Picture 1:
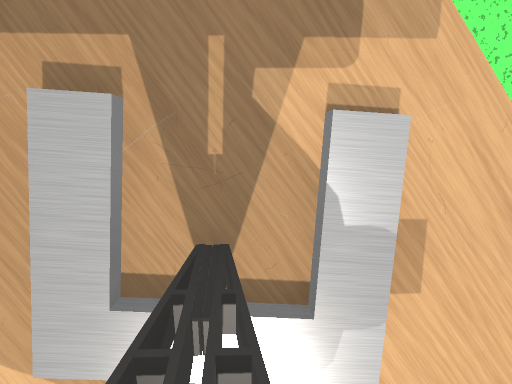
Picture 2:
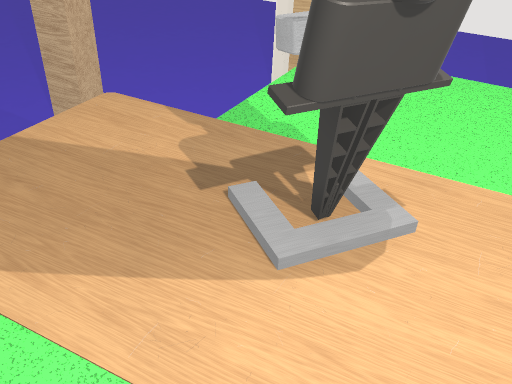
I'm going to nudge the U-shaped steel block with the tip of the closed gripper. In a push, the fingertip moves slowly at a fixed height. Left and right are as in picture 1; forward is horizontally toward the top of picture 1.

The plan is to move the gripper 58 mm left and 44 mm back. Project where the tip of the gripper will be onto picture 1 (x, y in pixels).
(49, 381)

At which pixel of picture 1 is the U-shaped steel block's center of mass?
(216, 271)

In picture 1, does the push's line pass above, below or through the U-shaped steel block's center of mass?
Above it

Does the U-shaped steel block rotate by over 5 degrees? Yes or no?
Yes

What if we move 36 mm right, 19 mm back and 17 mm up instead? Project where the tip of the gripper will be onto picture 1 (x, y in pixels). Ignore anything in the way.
(328, 335)
